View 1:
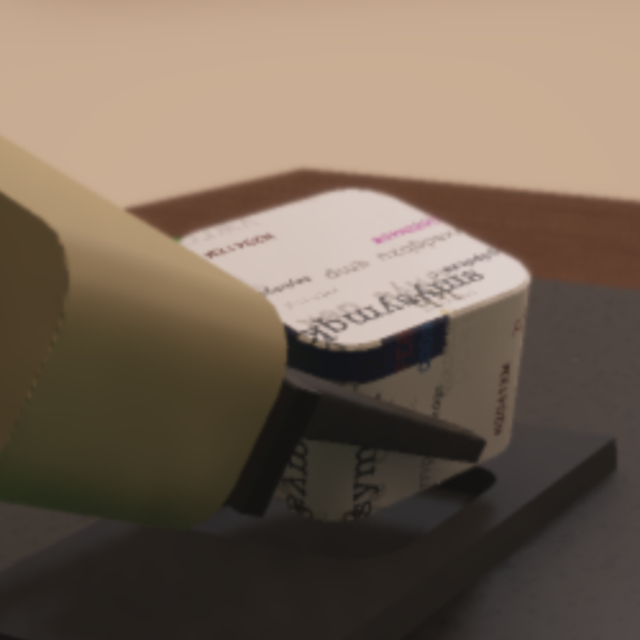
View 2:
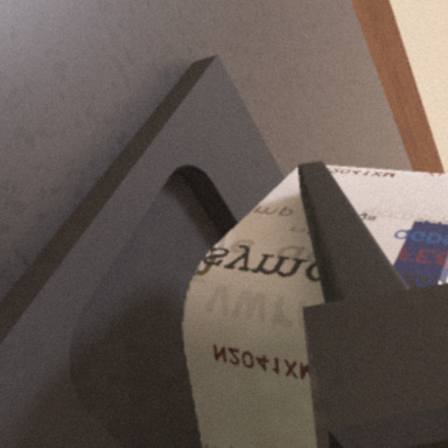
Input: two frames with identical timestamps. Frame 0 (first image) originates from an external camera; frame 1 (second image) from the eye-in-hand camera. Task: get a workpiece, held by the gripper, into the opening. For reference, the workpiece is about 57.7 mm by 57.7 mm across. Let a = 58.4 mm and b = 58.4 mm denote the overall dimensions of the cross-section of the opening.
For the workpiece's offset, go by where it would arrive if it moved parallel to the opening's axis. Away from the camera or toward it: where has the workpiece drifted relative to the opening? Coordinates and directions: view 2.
Away from it
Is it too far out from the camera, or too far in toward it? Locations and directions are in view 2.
Too far out from the camera, 2.3 mm.
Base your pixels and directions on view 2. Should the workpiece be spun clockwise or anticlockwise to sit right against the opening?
anticlockwise
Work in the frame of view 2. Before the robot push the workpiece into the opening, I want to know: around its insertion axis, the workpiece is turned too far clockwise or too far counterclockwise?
Too far clockwise
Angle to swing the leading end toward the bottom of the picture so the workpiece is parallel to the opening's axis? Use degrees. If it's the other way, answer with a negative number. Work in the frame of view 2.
+14
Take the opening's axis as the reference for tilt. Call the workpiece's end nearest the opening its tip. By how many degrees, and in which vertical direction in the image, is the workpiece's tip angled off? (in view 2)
14° up
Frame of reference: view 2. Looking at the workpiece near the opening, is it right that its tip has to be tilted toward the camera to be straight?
No
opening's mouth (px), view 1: [333, 494]
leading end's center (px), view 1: [340, 426]
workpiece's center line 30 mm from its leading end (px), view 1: [348, 302]
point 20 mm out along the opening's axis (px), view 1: [327, 407]
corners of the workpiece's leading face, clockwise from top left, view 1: [156, 410], [351, 337], [525, 442], [325, 534]
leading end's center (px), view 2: [272, 326]
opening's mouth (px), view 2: [203, 329]
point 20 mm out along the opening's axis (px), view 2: [284, 320]
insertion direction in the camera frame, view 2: [-0.91, 0.22, 0.37]
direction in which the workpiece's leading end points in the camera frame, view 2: [-0.93, -0.04, 0.36]
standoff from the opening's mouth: 0.0157 m
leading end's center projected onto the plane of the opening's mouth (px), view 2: [210, 333]
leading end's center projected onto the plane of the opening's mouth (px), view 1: [344, 495]
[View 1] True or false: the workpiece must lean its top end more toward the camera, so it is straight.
False
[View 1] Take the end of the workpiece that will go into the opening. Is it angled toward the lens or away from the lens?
Away from the lens
